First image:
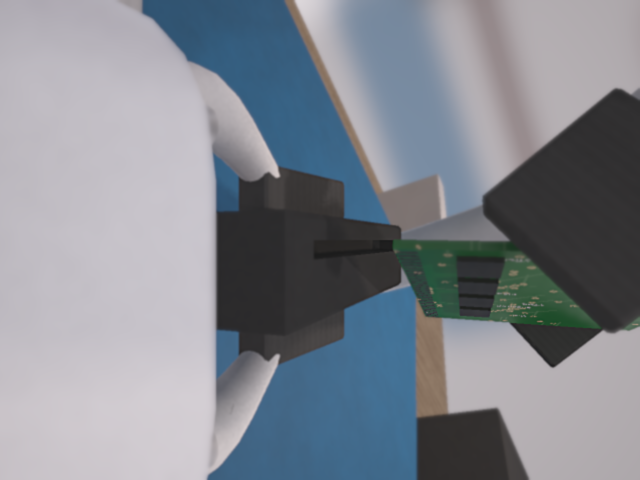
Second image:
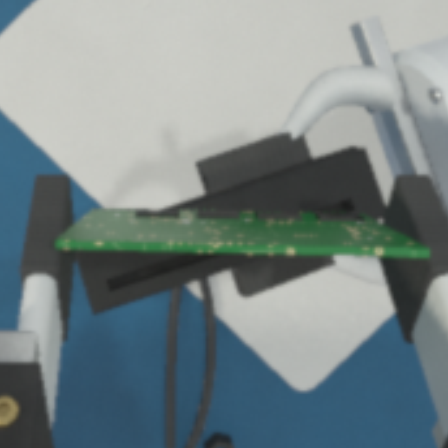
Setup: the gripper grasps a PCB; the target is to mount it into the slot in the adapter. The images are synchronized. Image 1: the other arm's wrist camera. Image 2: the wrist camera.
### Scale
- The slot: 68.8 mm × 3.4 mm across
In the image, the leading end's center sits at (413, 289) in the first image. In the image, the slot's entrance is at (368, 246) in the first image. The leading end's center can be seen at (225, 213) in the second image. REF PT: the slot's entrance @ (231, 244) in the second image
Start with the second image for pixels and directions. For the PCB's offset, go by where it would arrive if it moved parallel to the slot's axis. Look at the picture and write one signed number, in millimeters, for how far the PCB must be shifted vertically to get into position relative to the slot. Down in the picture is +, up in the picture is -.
+9 mm

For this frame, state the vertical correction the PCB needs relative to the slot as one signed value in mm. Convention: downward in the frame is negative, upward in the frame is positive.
-9 mm

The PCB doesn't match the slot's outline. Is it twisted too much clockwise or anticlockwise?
clockwise

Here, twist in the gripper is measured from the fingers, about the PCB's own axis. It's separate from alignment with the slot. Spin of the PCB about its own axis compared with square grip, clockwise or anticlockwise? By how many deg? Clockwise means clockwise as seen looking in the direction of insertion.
1° clockwise

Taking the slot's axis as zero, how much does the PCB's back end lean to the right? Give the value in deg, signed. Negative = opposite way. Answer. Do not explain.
-4

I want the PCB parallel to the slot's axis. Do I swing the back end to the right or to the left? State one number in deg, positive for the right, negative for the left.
+4

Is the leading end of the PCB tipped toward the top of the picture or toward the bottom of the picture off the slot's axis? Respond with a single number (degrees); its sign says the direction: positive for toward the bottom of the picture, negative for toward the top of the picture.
0

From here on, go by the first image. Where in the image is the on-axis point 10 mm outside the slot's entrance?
(409, 247)

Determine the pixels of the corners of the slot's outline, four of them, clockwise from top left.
(313, 240), (398, 240), (398, 250), (313, 259)

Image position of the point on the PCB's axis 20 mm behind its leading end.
(507, 294)

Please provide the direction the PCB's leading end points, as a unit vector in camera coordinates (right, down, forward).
[-0.95, -0.02, 0.31]

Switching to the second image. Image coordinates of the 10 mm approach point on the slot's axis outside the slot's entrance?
(235, 251)

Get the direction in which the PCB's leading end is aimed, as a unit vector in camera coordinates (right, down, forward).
[0.07, 0.09, 0.99]

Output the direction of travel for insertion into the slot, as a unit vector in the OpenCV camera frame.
[0.01, 0.09, 1.00]

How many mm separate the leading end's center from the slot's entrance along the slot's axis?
11 mm

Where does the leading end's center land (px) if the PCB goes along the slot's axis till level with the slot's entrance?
(221, 208)

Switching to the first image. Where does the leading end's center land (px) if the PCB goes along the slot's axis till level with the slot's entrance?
(367, 287)
